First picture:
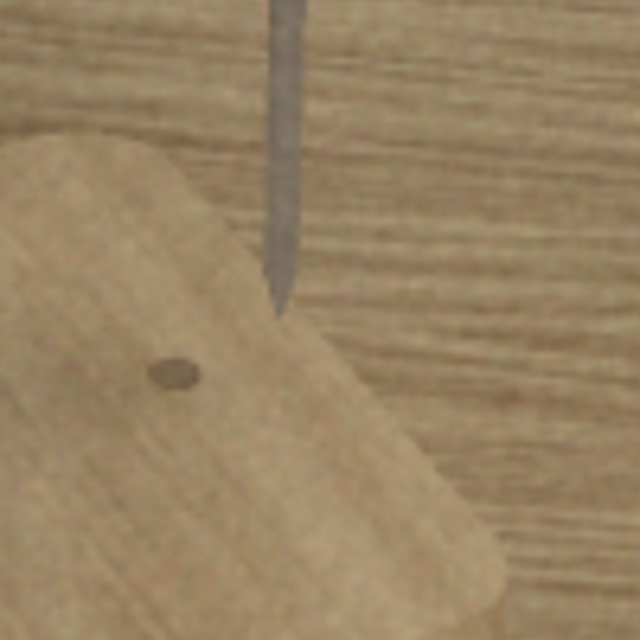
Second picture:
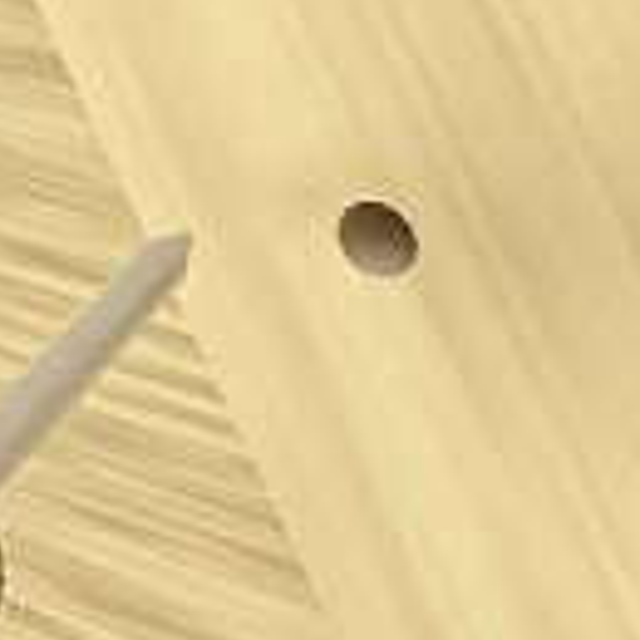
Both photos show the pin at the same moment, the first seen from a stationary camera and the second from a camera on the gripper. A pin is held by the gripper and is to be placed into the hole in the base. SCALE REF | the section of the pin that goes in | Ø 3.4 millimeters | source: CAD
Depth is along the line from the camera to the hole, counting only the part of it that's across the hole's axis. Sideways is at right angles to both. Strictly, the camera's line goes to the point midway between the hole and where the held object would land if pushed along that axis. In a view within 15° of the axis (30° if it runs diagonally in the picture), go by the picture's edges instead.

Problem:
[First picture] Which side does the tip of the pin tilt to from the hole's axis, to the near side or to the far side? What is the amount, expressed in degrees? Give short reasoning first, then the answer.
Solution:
Tip at (279, 315)
30 mm back along its center line: (286, 41)
If it were straight, that would be at (286, 40)
The difference has a component of 1.0 px to the near side
At about 6.09 px/mm, that's 1.0 / 6.09 = 0.2 mm
Its tail end leans asin(0.2 / 30) = 0° that way
Final answer: 0 degrees
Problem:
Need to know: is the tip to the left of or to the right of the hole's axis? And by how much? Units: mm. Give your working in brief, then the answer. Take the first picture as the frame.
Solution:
Tip at (279, 315), hole at (174, 374)
Gap along the axis ≈ 8.2 mm
Pushed straight in, it lands at (277, 386)
Its miss has a component of 102.8 px right
Scale that way ≈ 10.35 px/mm
Offset = 102.8 / 10.35 = 9.9 mm
Final answer: 9.9 mm right
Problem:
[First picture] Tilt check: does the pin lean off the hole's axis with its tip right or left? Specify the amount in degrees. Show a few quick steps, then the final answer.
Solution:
Tip at (279, 315)
30 mm back along its center line: (286, 41)
If it were straight, that would be at (286, 40)
The difference has a component of 0.4 px left
At about 10.95 px/mm, that's 0.4 / 10.95 = 0.0 mm
Its tail end leans asin(0.0 / 30) = 0° that way
Final answer: 0 degrees
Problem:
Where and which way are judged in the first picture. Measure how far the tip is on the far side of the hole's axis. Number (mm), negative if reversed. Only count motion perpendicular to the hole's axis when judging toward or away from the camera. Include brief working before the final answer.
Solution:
The first picture: tip at (279, 315), hole at (174, 374)
The second picture: tip at (189, 234), hole at (376, 240)
Let g be the gap along the axis, d the offset away from the first picture's camera, and s the offset to the right in the first picture
s ≈ 9.9 mm
In the first picture it looks 5.7 mm out along the axis: 0.81 g + 0.58 d - 0.01 s = 5.7
In the second picture it looks -9.4 mm across the axis (right is positive): 0.5 d - 0.86 s = -9.4
Solving: g = 8.4 mm, d = -1.8 mm
Final answer: -1.8
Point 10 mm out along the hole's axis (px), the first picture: (175, 286)
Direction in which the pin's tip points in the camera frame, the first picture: [-0.05, 0.66, 0.75]
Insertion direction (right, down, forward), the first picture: [-0.05, 0.66, 0.75]
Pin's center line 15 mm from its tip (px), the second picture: (101, 330)
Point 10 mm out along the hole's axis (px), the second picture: (330, 303)
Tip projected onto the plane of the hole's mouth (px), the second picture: (232, 186)
